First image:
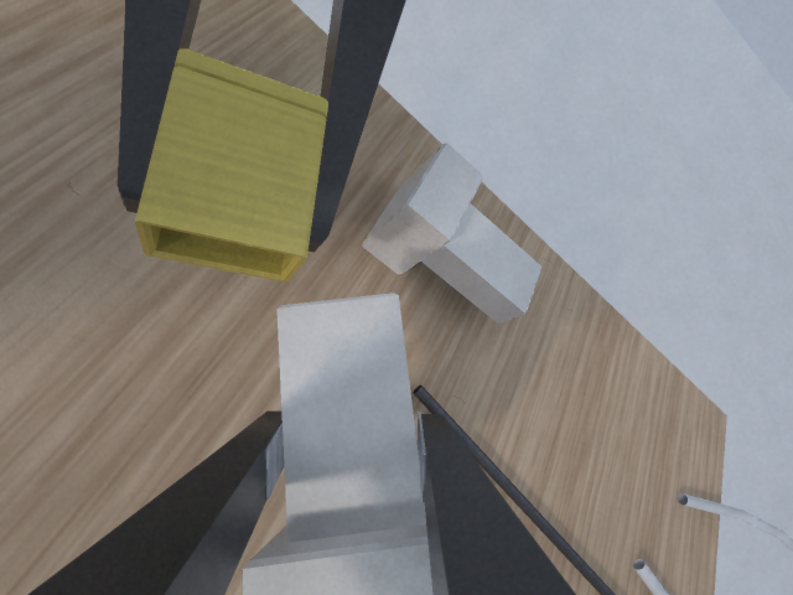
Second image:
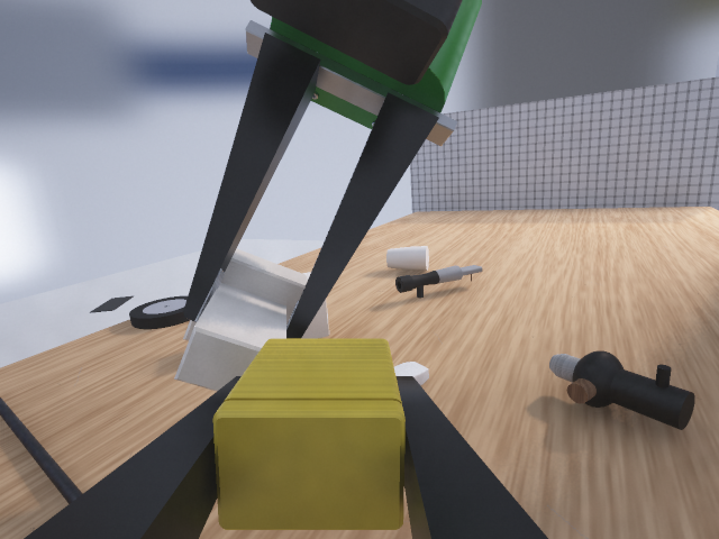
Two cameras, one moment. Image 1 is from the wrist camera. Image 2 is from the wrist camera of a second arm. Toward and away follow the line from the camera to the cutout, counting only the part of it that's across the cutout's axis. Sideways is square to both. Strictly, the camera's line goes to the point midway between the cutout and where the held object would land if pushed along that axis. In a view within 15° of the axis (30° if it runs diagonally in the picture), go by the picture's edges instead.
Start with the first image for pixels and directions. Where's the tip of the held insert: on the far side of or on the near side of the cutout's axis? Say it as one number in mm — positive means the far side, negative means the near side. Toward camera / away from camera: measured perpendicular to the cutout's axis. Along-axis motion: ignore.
+4
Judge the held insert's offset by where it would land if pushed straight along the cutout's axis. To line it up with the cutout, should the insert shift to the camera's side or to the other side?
the camera's side
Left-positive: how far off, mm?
-29 mm
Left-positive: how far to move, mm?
29 mm
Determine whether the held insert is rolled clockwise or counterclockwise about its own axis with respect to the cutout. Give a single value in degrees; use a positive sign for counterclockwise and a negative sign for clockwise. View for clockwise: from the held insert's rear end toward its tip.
+24
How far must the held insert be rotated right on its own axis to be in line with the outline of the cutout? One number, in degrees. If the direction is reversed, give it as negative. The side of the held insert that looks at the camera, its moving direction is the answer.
+24
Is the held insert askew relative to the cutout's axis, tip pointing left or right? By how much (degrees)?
left, 11 deg
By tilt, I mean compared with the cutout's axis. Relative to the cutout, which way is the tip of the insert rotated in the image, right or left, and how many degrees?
Left, 11 degrees
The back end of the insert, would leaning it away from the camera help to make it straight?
Yes
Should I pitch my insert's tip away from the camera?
No.
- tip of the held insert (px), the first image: [341, 307]
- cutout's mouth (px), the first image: [223, 256]
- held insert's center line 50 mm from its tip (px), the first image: [361, 529]
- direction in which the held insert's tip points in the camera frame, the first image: [-0.12, -0.96, 0.27]
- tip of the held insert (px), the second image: [230, 368]
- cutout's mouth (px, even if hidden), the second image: [327, 379]
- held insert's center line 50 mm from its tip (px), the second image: [246, 312]
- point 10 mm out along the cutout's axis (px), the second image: [330, 365]
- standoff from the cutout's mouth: 7 mm
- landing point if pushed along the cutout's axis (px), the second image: [223, 378]
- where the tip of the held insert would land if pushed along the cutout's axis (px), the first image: [344, 280]
